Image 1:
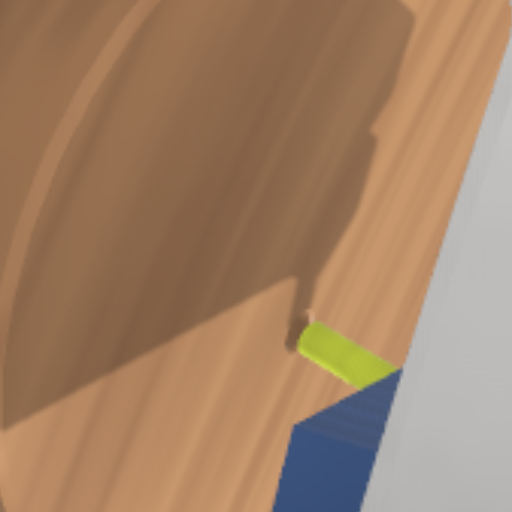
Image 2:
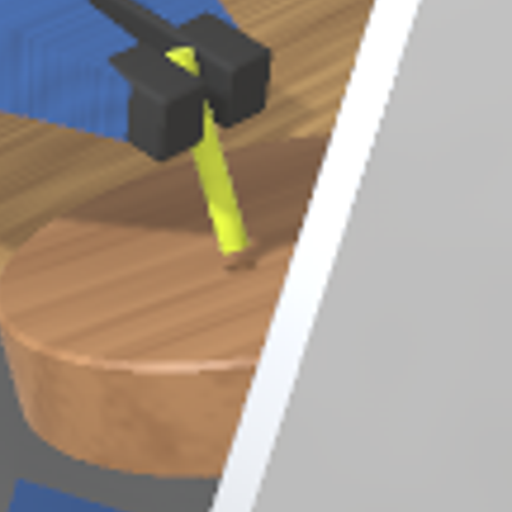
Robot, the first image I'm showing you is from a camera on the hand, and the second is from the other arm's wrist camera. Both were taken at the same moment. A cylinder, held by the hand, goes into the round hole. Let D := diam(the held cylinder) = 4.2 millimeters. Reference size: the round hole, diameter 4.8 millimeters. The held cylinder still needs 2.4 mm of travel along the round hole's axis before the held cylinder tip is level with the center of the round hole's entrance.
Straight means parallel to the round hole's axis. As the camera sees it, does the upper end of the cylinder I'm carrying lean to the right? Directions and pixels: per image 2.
No
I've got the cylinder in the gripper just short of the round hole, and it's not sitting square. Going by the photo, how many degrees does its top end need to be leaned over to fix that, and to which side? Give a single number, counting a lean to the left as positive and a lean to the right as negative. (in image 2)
-4°
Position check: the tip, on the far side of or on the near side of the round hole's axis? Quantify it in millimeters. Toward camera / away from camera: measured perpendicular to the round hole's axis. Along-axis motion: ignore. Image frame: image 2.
1.5 mm to the far side
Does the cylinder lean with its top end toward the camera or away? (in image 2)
away
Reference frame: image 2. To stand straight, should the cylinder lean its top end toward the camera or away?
toward
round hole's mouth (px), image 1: (300, 331)
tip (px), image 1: (311, 338)
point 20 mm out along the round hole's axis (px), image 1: (443, 408)
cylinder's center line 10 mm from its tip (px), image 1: (375, 377)
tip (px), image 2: (235, 247)
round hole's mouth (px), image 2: (242, 265)
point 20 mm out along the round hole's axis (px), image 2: (215, 141)
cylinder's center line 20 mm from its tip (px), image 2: (198, 121)
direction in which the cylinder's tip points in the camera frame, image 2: [0.23, 0.89, 0.39]
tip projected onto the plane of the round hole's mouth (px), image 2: (238, 262)
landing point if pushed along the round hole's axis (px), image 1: (294, 329)
